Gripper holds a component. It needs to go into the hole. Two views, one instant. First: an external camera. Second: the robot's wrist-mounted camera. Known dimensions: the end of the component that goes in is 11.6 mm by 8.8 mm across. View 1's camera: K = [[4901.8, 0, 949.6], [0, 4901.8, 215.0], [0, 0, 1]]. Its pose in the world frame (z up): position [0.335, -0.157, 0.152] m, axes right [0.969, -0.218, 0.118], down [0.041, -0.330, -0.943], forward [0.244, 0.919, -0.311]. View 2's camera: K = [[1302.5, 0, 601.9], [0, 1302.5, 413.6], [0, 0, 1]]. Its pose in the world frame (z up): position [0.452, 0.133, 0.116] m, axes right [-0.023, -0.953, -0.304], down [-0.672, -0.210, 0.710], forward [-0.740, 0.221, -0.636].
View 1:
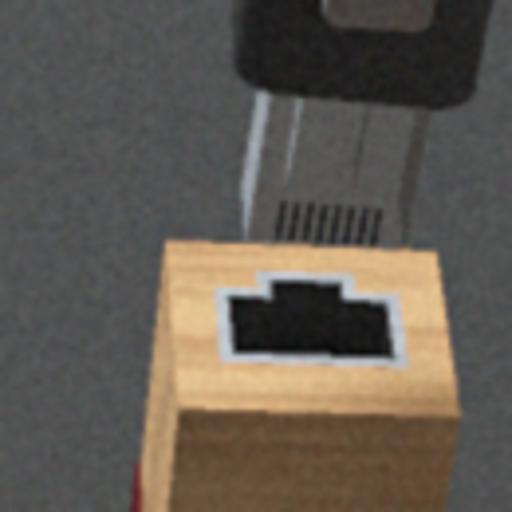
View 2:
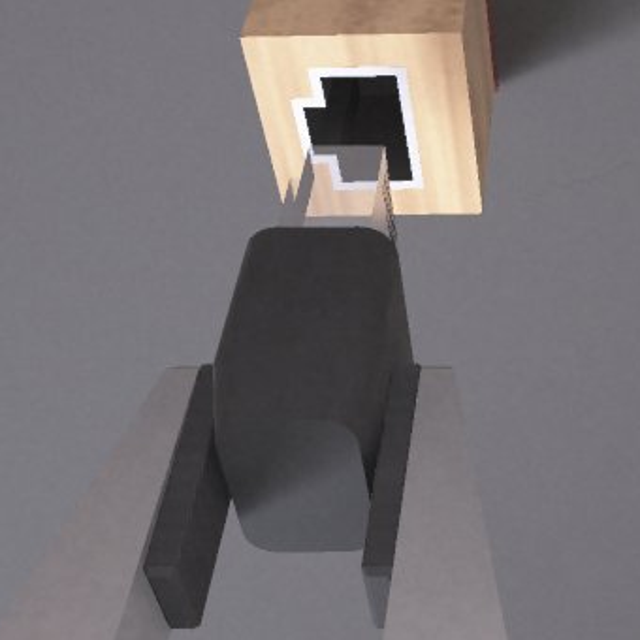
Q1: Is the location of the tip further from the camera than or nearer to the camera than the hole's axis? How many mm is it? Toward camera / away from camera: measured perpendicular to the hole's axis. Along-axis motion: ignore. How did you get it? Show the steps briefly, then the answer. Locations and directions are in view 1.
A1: View 1: tip at (322, 220), hole at (310, 327)
View 2: tip at (355, 198), hole at (368, 130)
Let g be the gap along the axis, d the offset away from view 1's camera, and s the offset to the right in view 1
s ≈ -0.2 mm
In view 1 it looks 7.9 mm out along the axis: 0.79 g + 0.61 d = 7.9
In view 2 it looks 0.1 mm across the axis (right is positive): -0.99 d - 0.17 s = 0.1
Solving: g = 10.1 mm, d = -0.1 mm
Answer: Nearer, 0.1 mm

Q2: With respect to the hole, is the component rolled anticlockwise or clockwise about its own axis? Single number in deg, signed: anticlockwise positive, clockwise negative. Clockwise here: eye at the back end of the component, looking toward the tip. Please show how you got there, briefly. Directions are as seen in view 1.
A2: Across its tip, its midline runs from (243, 214) to (400, 227)
Matched to the hole, that would run from (243, 215) to (400, 226)
So it's rolled about 1° clockwise
Answer: -1

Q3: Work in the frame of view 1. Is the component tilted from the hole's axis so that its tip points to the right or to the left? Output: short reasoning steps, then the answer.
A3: Tip at (322, 220)
10 mm back along its center line: (341, 112)
If it were straight, that would be at (336, 110)
The difference has a component of 5.4 px to the right
At about 13.9 px/mm, that's 5.4 / 13.9 = 0.4 mm
Its back end leans asin(0.4 / 10) = 2° that way, so its tip points to the left
Answer: Left
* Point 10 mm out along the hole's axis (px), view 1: (324, 221)
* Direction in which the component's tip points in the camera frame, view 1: [-0.22, 0.79, 0.58]
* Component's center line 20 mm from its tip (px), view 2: (326, 347)
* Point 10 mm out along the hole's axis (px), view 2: (354, 195)
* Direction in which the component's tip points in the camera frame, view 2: [-0.02, -0.71, 0.70]
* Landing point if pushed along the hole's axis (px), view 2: (369, 132)
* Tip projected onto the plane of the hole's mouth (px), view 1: (307, 328)
